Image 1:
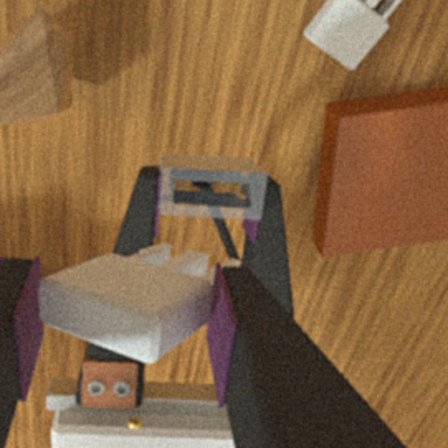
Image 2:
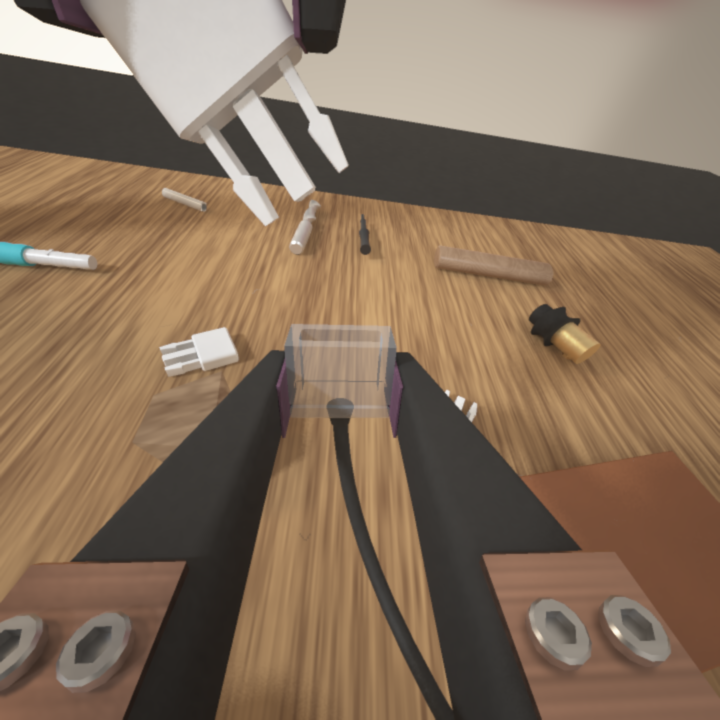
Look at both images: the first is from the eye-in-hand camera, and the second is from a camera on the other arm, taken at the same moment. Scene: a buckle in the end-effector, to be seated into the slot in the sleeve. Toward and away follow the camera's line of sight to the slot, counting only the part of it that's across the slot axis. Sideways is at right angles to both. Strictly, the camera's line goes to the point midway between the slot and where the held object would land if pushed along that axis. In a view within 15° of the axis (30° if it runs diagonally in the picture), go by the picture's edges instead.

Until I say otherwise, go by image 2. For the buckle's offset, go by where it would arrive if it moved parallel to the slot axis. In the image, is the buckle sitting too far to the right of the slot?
No

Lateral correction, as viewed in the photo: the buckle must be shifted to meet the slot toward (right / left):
Right

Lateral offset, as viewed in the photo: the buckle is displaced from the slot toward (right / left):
Left

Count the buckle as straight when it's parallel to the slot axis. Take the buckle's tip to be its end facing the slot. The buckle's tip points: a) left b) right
b

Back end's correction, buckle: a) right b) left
a

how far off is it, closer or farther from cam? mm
closer, 7.4 mm

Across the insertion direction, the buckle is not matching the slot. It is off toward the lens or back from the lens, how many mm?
Toward the lens, 7.4 mm.

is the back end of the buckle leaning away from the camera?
yes

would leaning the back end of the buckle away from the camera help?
no

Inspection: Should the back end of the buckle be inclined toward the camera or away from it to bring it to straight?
The back end should be inclined 4° toward the camera.
